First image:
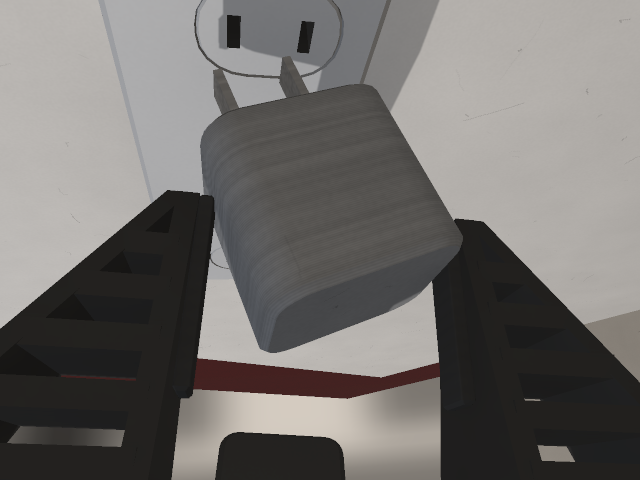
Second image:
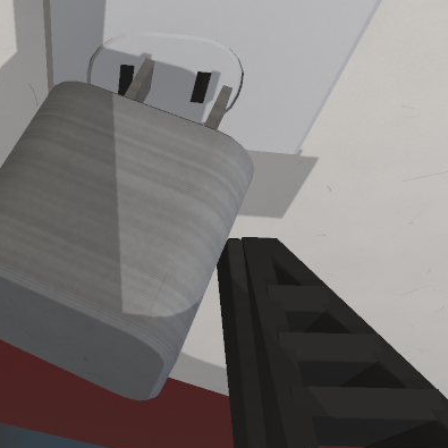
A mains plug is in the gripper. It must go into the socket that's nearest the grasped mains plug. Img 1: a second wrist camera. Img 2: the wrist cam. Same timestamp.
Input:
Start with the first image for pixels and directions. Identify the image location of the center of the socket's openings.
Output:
(270, 35)
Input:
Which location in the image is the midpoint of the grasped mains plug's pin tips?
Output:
(251, 74)
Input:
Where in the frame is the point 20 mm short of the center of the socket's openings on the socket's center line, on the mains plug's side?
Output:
(274, 125)
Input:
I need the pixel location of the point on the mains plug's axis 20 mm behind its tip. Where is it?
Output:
(292, 161)
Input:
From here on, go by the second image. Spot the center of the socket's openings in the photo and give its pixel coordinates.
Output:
(163, 84)
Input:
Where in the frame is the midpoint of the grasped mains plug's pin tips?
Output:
(186, 86)
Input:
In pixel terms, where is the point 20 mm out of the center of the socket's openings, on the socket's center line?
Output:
(156, 180)
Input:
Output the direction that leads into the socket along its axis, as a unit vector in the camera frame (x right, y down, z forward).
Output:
[0.11, -0.89, 0.44]
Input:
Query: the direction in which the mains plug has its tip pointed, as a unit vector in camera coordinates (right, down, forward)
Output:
[0.43, -0.81, 0.39]
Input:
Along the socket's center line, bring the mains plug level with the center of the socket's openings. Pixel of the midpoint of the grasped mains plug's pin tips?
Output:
(187, 63)
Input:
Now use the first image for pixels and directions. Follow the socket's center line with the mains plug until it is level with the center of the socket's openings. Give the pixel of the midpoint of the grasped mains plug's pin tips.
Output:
(250, 55)
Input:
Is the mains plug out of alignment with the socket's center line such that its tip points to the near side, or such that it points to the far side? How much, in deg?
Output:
Near side, 0.8°
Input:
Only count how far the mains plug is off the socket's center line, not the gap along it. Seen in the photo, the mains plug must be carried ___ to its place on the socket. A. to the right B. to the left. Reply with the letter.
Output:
A
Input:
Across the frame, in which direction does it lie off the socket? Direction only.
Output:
left
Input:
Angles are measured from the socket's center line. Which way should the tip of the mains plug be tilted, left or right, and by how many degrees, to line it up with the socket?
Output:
Right, 18.9 degrees
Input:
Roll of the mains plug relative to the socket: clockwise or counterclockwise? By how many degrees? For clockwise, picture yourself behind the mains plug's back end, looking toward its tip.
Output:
0.0°
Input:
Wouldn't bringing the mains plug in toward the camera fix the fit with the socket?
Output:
Yes
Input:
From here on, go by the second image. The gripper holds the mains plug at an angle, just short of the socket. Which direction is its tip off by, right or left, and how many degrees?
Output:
Right, 18.8 degrees
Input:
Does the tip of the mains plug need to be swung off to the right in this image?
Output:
No.
